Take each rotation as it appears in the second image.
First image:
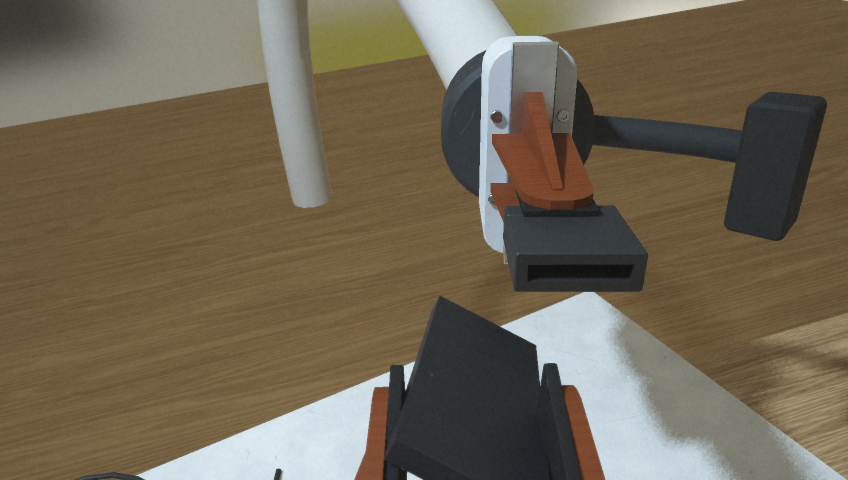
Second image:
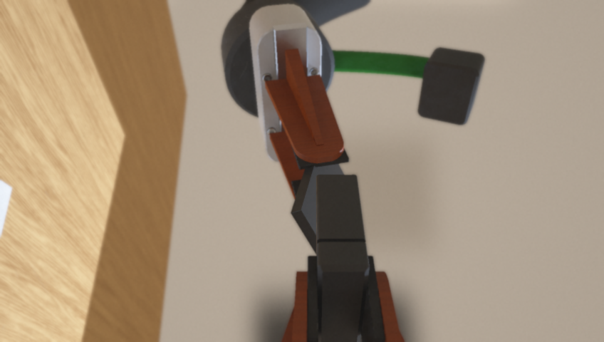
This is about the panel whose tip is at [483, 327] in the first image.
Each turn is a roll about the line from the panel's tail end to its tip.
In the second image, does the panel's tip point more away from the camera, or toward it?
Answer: toward
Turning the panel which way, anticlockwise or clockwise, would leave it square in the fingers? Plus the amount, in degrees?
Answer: 27° clockwise
